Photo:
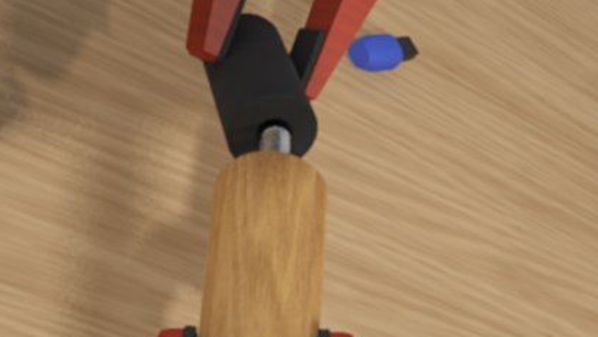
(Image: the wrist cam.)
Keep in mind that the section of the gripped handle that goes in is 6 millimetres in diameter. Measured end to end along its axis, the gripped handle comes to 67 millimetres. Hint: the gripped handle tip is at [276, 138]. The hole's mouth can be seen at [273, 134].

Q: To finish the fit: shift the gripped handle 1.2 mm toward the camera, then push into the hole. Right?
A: No. That move goes the wrong way. Swing the gripped handle's tail end 15 degrees right and 5 degrees away from the camera, pivoting on its leading end. Move the gripped handle 1.2 mm away from the camera. Then slide it straight in.
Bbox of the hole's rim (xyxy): [255, 119, 291, 149]
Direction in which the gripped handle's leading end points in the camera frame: [0.00, -0.66, 0.75]
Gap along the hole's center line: 2.8 mm
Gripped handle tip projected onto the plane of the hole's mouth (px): [273, 130]
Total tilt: 16 degrees
